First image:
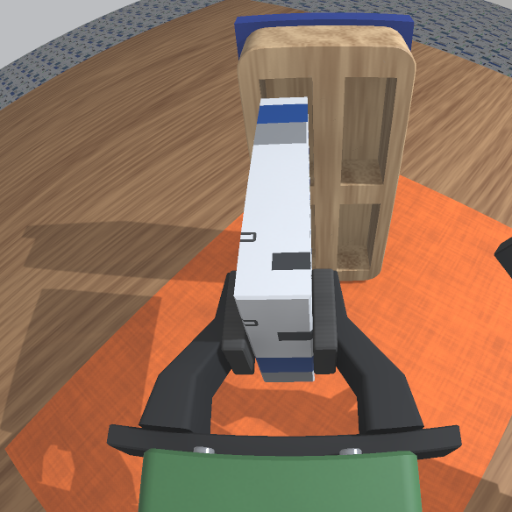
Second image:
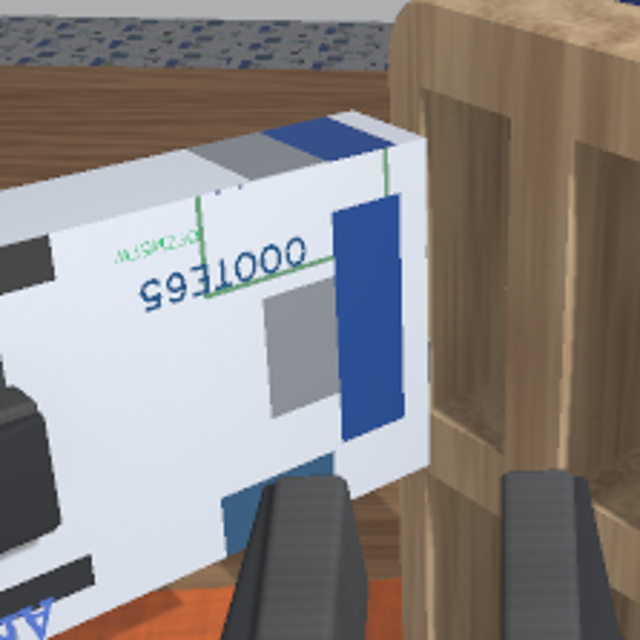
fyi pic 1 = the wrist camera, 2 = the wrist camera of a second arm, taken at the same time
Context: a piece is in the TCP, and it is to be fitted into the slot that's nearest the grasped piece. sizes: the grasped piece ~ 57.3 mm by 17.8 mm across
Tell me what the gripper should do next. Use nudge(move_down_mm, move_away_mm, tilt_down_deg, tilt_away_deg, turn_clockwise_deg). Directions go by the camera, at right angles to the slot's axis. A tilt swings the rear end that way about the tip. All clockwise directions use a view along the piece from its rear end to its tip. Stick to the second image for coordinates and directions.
nudge(1.2, 0.8, 0, 0, 0)
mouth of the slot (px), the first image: [289, 137]
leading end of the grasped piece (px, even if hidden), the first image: [288, 154]
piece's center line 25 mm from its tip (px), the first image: [286, 195]
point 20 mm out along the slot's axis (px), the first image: [287, 165]
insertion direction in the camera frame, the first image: [-0.02, -0.77, 0.64]
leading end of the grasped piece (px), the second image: [395, 292]
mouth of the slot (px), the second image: [463, 277]
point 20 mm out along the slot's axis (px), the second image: [370, 309]
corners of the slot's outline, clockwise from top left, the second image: [419, 86], [510, 117], [504, 456], [424, 409]
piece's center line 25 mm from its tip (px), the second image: [266, 337]
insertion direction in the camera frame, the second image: [0.72, -0.31, 0.62]
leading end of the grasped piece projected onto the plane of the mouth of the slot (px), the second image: [463, 269]
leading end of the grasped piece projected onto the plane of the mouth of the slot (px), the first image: [289, 135]
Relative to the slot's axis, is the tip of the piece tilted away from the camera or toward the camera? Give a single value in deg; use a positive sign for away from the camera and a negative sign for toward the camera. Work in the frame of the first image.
0
